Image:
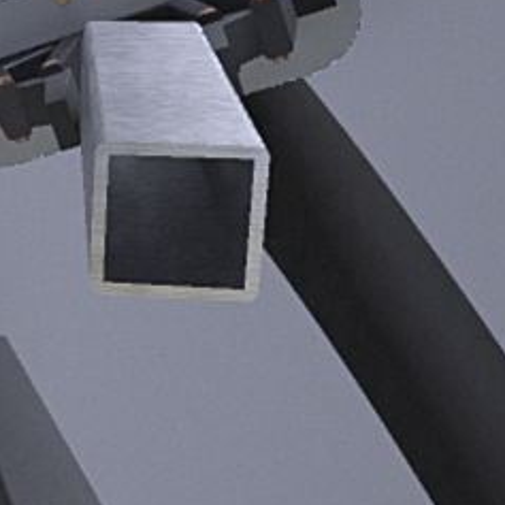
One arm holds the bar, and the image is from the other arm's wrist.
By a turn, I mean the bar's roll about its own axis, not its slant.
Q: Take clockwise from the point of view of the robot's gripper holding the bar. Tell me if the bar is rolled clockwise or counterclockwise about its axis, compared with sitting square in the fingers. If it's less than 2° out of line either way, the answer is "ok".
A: Counterclockwise

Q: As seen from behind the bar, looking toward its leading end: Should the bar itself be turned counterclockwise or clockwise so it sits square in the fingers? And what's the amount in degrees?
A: 20° clockwise
